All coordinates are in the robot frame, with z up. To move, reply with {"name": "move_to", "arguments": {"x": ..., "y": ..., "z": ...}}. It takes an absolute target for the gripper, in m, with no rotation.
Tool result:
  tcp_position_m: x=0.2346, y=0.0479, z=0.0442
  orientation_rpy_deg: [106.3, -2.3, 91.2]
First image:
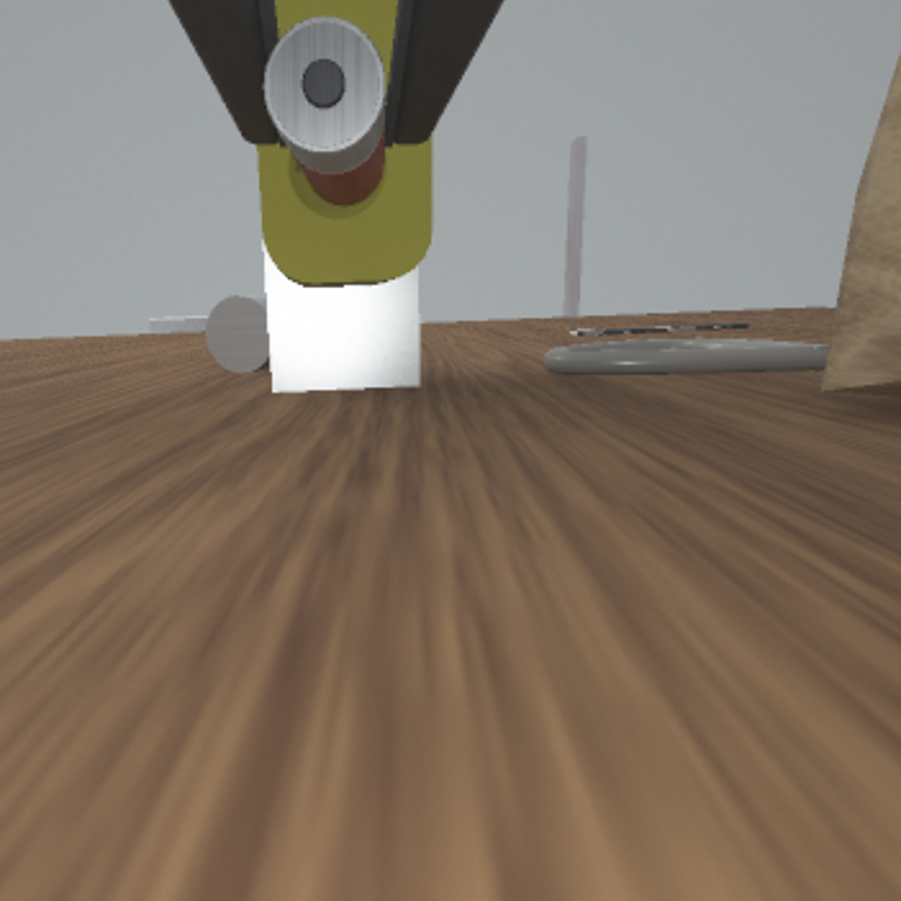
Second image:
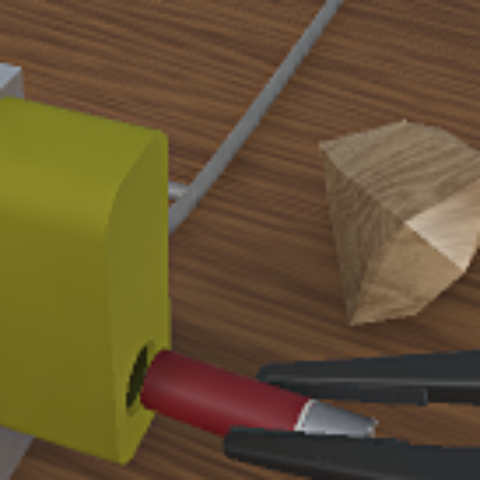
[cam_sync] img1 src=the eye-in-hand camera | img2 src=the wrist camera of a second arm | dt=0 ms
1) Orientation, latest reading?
[106.3, -2.3, 91.2]

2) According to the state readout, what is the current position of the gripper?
x=0.2346, y=0.0479, z=0.0442
